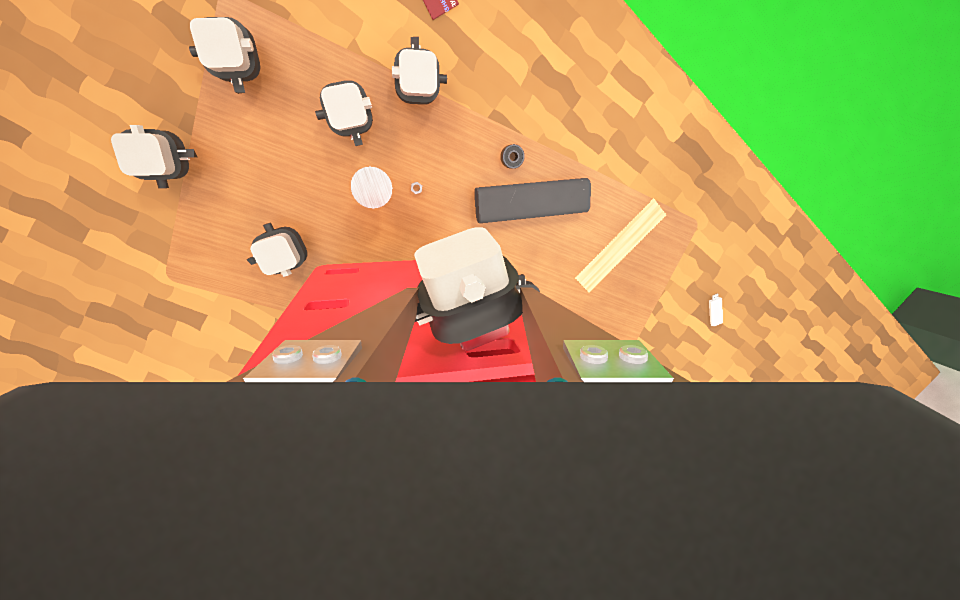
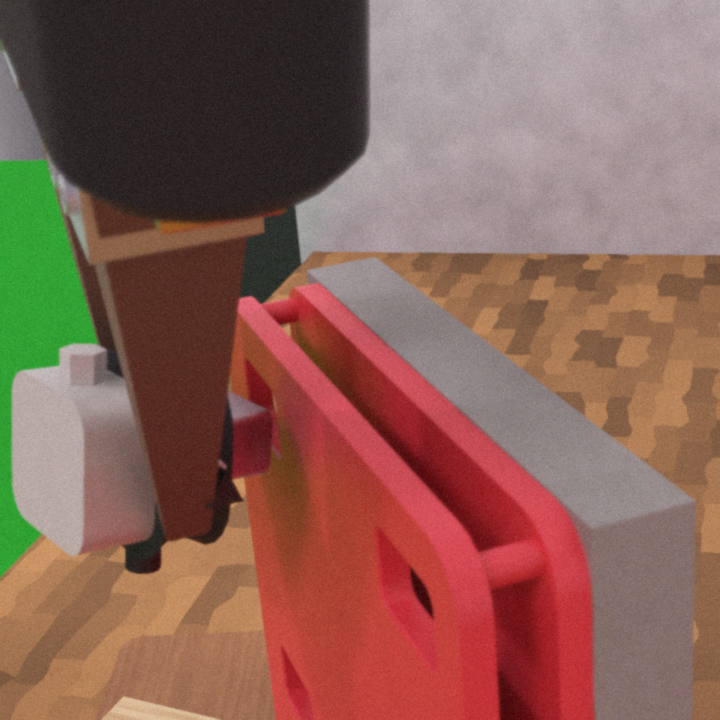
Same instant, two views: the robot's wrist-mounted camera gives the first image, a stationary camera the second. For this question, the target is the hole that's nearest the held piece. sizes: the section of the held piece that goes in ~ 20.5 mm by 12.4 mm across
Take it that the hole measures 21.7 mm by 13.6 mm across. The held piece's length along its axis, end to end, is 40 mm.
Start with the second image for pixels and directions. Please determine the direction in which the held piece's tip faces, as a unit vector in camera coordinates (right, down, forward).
[0.79, -0.11, 0.60]

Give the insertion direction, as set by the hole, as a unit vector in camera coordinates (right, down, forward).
[0.94, -0.20, 0.28]

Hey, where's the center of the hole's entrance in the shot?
[262, 406]

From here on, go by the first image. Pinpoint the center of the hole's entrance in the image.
[491, 347]

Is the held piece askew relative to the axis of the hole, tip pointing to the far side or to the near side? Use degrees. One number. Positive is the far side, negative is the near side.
+15

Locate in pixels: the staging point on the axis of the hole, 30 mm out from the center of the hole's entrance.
[492, 277]

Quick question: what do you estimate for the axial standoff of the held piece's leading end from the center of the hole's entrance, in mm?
5 mm

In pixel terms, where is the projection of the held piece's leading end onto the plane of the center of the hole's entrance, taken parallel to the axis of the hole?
[483, 345]

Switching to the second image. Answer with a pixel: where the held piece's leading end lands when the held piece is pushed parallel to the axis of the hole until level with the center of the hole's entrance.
[267, 422]

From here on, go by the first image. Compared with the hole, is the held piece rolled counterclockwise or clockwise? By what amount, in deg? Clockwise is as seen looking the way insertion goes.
counterclockwise, 2°

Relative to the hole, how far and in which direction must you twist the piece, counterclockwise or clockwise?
Twist it 2° clockwise.

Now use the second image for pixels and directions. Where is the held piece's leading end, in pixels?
[242, 428]

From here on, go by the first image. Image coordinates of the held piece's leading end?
[483, 334]

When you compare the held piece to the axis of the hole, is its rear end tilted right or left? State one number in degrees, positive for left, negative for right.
+14

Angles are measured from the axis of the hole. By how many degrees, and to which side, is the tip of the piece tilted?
14° to the right

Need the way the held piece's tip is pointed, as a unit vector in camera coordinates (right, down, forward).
[0.25, 0.79, 0.55]

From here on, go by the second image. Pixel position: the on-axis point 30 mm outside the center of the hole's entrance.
[106, 441]

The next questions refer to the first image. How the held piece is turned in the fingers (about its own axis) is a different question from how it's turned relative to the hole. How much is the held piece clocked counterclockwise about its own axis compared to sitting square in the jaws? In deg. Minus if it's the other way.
+16

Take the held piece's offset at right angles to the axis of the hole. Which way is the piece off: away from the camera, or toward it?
away

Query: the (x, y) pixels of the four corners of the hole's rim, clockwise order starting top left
[462, 342], [512, 337], [522, 352], [468, 357]

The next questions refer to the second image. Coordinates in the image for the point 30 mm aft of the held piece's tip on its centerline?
[98, 452]

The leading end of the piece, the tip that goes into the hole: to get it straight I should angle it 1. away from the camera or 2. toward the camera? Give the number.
2

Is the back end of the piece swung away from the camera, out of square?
No
